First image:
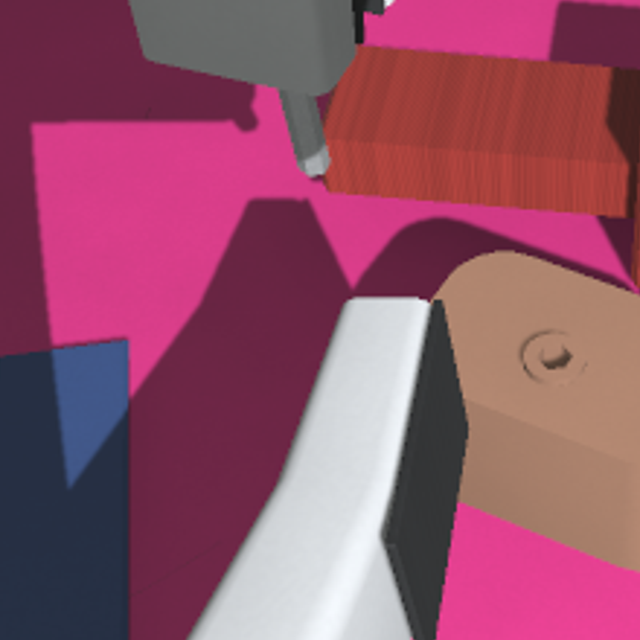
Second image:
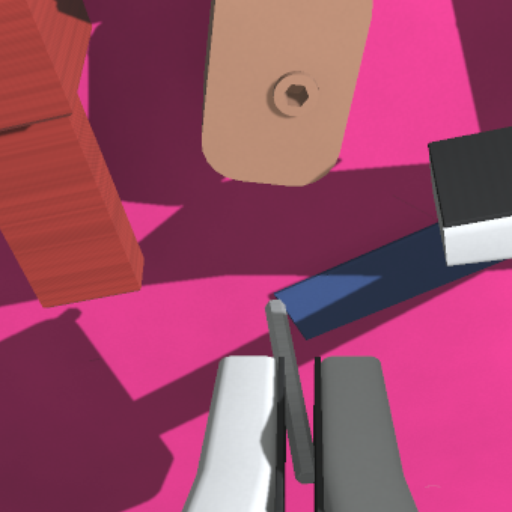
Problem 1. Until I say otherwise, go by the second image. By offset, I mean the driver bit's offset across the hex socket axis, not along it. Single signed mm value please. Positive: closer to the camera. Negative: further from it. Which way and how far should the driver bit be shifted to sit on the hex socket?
32.1
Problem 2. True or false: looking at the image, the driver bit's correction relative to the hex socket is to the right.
True
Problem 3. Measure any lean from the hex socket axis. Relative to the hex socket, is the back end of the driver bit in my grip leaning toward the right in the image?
Yes
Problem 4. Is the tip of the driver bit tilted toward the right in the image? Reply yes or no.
no
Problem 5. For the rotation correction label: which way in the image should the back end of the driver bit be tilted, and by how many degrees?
Left, 5.3°
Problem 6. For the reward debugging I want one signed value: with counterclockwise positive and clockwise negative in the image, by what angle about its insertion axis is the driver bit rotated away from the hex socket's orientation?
9.9°
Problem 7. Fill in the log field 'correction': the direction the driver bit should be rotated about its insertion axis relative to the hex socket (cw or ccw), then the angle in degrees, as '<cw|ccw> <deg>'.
cw 9.9
